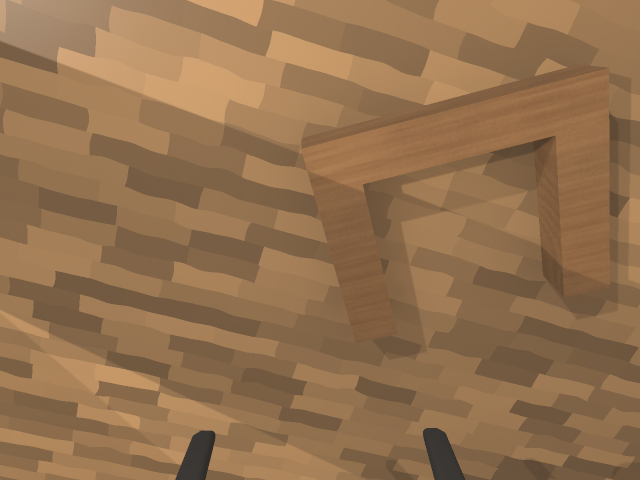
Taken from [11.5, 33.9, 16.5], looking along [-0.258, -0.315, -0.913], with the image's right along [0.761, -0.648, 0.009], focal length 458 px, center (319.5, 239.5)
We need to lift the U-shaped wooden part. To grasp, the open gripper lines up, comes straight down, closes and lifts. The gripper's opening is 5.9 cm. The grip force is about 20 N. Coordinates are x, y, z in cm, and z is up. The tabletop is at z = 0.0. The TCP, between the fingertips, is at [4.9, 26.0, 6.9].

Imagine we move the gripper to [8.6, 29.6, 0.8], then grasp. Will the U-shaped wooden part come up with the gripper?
Yes
